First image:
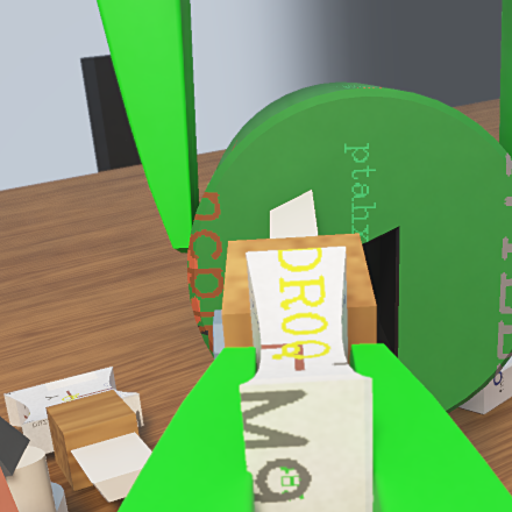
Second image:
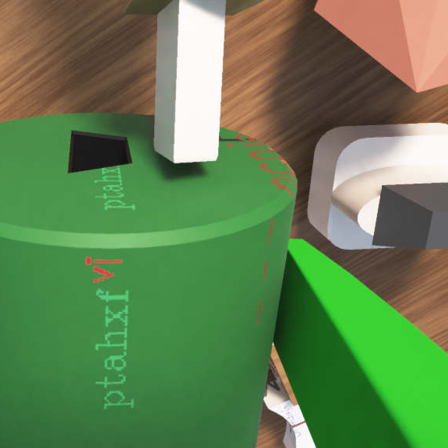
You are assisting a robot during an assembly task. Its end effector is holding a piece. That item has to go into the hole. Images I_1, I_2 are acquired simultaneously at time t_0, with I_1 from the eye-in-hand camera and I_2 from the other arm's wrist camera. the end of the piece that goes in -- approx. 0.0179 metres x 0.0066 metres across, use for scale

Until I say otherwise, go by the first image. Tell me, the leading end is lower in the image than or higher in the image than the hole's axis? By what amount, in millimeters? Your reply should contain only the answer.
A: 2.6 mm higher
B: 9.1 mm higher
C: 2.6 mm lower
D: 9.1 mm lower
B
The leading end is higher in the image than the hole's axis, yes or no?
yes
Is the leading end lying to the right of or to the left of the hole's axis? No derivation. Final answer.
left
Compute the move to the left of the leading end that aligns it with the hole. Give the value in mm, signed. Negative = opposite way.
-12.5
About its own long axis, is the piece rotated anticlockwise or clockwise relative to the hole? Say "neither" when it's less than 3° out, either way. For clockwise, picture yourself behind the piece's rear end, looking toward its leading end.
neither
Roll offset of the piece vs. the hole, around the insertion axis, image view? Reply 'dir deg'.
ccw 2
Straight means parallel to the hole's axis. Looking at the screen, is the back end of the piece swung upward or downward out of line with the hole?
downward
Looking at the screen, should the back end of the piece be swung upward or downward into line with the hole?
upward
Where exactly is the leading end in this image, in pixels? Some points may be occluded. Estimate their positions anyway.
[292, 243]
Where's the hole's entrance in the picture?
[369, 296]
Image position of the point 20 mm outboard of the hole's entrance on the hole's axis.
[385, 331]
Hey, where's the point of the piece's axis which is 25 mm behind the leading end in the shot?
[298, 318]
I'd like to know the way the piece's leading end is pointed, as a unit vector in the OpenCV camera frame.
[0.00, -0.48, 0.88]
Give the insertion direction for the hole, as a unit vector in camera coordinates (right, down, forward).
[0.00, -0.29, 0.96]
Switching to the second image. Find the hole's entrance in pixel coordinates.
[99, 149]
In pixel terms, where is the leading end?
[185, 156]
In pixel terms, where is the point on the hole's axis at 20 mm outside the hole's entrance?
[100, 19]
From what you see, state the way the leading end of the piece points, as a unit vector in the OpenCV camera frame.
[0.00, 0.98, 0.21]
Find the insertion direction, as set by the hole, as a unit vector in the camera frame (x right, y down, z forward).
[0.00, 0.91, 0.41]
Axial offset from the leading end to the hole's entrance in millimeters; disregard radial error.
1.9 mm
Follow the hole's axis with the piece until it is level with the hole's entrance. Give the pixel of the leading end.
[184, 168]
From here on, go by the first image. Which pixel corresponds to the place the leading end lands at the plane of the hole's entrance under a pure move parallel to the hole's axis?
[292, 241]
